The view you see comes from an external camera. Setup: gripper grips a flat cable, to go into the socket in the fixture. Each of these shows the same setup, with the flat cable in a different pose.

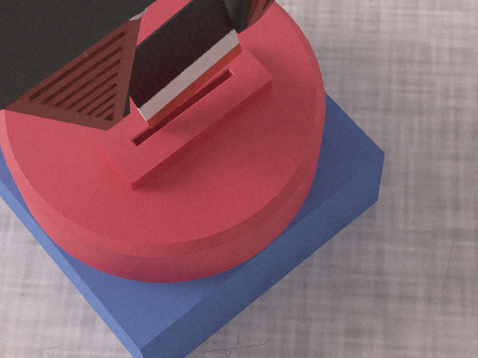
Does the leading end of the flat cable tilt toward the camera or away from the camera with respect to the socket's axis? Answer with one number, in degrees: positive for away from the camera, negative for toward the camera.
+2
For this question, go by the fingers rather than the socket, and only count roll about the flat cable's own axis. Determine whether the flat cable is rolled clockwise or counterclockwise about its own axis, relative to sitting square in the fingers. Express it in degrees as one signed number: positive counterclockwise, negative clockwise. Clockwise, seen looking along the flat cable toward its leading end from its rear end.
0
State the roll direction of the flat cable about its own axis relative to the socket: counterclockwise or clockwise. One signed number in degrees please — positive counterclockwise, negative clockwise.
0
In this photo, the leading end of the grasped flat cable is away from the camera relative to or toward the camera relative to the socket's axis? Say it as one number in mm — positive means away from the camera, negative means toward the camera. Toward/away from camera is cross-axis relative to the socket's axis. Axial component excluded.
+2.4
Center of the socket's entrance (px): (183,106)
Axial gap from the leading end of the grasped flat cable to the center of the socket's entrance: 2.6 mm

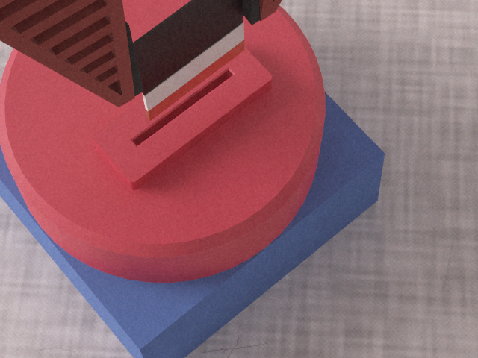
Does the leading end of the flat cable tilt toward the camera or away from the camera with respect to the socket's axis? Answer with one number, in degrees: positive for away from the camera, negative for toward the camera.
-1
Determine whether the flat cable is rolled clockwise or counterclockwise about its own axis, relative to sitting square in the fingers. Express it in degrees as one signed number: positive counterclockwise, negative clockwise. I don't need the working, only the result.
+6
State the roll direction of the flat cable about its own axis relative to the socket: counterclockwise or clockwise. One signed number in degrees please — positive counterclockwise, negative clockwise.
0
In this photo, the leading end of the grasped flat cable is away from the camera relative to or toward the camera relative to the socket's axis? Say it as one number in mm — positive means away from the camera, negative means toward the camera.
+1.6
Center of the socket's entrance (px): (183,106)
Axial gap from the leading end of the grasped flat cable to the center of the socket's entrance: 6.4 mm

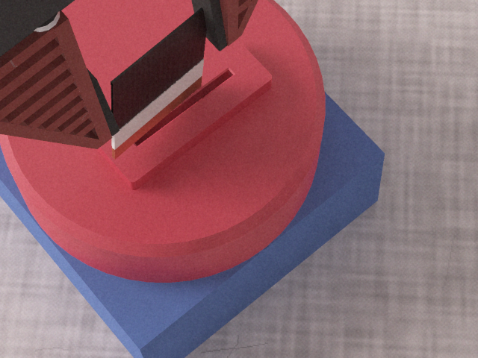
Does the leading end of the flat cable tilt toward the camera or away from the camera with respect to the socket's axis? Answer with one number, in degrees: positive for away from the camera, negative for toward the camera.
-3
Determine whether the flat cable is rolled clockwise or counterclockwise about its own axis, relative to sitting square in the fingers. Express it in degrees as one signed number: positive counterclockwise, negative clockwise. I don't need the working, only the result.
+7
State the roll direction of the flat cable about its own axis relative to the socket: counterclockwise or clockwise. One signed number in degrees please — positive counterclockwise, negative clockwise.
+7
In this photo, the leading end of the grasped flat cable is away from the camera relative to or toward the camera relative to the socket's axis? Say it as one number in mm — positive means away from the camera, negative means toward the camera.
-3.1
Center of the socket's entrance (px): (183,106)
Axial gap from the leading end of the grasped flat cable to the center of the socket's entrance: 1.5 mm

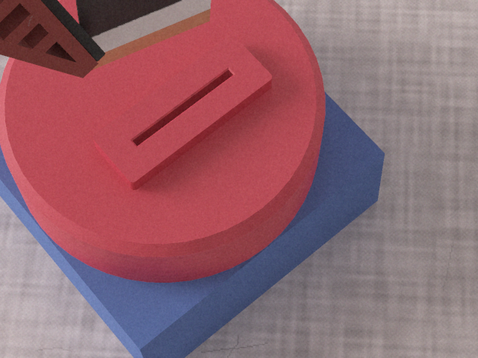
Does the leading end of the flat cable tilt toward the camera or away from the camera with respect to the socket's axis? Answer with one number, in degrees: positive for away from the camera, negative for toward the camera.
-2
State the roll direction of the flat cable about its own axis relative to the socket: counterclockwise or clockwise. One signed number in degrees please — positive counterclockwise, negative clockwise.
-12
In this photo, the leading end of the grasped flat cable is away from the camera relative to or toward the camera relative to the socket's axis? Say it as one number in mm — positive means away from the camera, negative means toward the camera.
-0.7
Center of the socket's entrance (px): (183,106)
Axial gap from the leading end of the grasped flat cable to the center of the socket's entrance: 27.4 mm

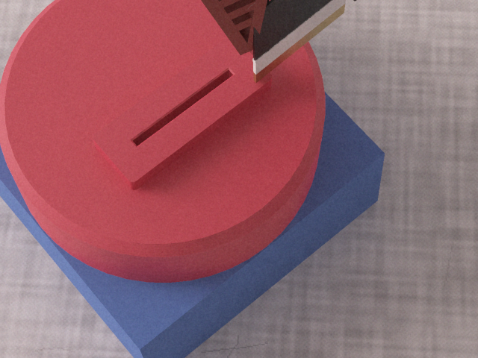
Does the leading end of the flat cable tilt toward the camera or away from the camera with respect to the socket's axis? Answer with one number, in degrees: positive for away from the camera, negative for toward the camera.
+3
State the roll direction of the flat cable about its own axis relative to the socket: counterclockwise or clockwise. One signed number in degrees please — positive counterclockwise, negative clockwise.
+1
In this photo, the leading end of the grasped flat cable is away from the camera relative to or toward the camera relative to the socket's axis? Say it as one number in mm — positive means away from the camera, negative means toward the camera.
+13.5
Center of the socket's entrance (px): (183,106)
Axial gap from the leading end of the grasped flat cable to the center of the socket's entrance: 0.9 mm

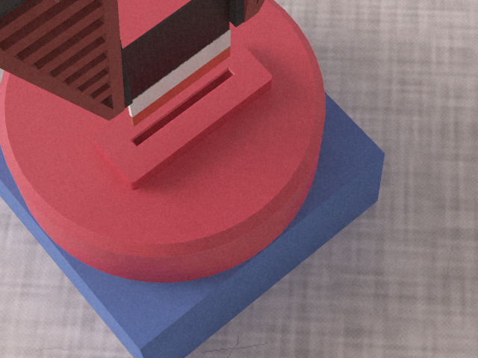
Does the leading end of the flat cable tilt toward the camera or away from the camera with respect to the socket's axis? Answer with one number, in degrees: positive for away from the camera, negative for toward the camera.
0
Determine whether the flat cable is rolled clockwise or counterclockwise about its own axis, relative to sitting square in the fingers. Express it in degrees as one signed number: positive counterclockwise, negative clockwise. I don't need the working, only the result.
0
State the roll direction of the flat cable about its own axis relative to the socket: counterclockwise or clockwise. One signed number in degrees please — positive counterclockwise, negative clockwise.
0
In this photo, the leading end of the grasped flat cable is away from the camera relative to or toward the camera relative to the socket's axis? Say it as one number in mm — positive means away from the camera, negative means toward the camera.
0.0
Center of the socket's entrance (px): (183,106)
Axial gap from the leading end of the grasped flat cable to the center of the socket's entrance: 7.6 mm
